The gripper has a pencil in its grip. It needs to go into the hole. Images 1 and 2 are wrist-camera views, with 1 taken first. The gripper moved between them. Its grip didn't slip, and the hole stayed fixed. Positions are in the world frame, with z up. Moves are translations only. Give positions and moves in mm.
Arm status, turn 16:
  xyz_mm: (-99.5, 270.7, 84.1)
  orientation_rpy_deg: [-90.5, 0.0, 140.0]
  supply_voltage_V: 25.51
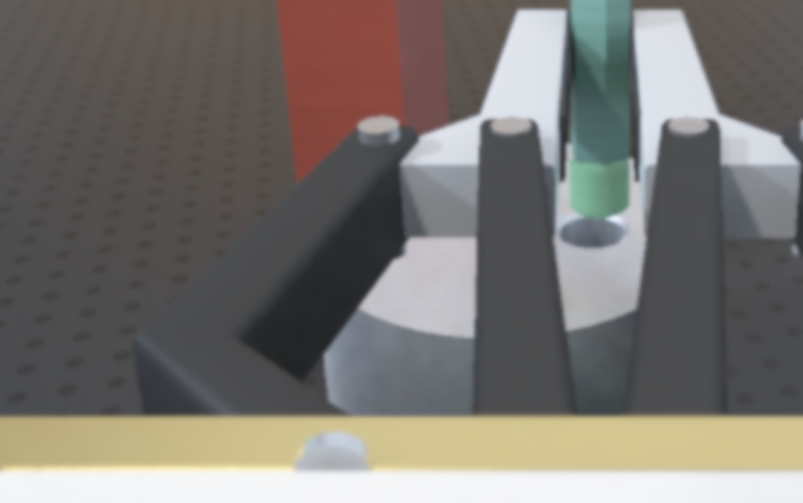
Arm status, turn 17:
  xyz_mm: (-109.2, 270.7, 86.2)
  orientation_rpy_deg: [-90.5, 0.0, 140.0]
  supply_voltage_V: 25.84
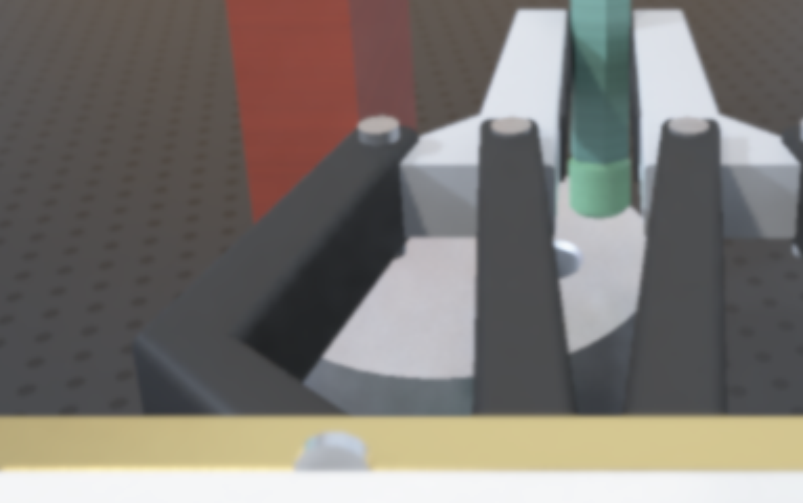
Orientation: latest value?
[-90.5, 0.0, 140.0]
